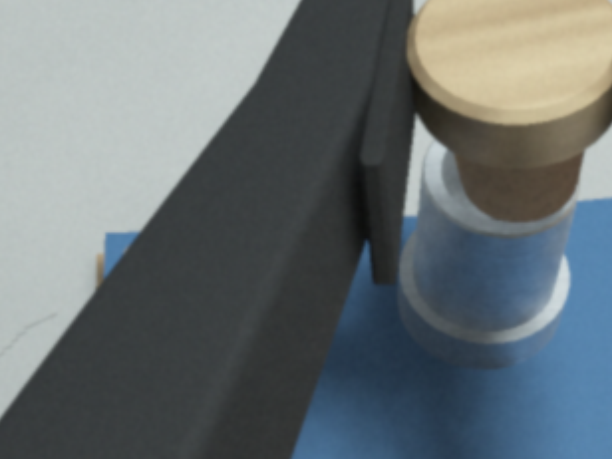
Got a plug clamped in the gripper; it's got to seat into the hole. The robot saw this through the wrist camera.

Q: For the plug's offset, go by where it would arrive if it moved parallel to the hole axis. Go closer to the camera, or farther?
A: Farther.
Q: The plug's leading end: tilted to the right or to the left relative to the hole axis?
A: right
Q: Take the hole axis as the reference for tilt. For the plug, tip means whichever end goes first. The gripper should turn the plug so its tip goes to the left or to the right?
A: So the tip goes to the left.
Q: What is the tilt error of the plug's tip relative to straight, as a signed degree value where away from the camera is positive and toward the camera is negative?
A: +3°
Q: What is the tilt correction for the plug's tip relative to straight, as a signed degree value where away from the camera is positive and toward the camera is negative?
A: -3°
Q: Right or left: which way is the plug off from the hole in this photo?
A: It's off to the right.
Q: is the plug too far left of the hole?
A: no
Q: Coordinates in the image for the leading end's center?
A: (519, 175)
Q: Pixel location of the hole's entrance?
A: (501, 172)
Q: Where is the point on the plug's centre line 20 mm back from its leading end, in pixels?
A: (517, 58)
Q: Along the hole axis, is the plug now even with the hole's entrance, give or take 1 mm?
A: no
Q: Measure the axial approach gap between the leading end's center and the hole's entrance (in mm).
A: 18 mm
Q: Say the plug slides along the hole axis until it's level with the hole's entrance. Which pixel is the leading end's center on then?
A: (503, 262)
